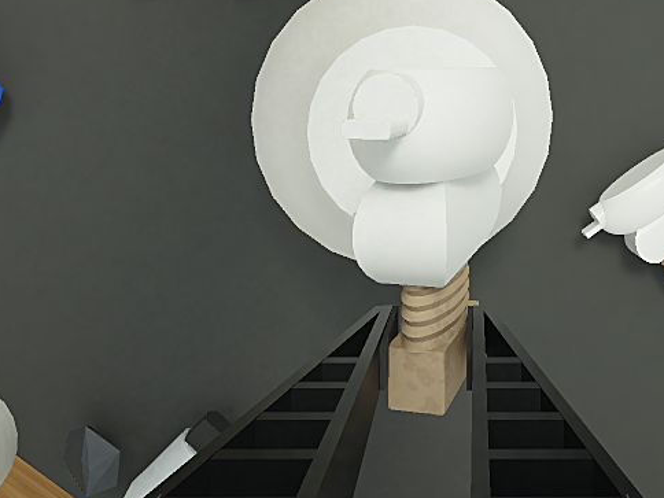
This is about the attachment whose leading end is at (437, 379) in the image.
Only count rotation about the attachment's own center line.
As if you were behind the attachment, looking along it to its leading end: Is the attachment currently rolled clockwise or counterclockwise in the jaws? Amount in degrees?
13° clockwise

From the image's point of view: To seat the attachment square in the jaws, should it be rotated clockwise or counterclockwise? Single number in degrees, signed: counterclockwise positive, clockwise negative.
13

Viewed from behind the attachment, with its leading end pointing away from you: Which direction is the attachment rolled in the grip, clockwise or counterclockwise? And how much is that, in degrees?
13° clockwise

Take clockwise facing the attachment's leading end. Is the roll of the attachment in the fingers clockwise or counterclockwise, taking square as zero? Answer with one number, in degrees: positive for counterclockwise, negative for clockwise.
13
